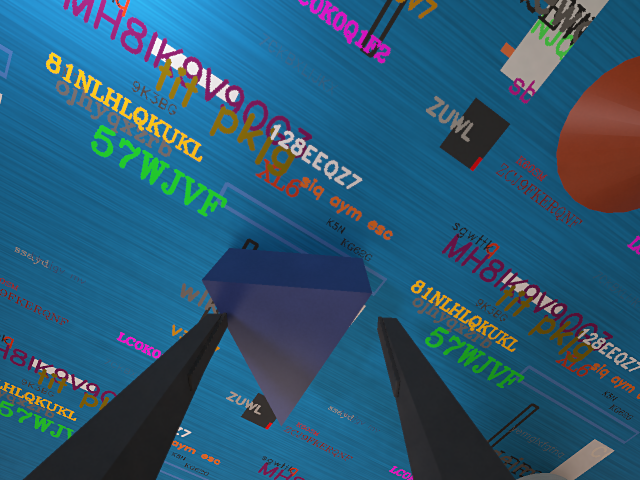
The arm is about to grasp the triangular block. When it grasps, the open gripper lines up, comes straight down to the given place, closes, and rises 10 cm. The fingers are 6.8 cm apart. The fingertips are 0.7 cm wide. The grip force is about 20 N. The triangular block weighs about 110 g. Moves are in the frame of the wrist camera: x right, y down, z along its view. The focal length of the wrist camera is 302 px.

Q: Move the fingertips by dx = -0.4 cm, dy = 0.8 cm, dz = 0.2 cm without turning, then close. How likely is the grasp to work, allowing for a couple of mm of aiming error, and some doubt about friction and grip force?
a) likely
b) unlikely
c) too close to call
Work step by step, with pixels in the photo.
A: Open fingertips: [220, 335] and [367, 339]
Their height above the table: 4.2 cm
Way in: clear.
Between the pads: nothing. They close 0.2 cm short of it.
Answer: b
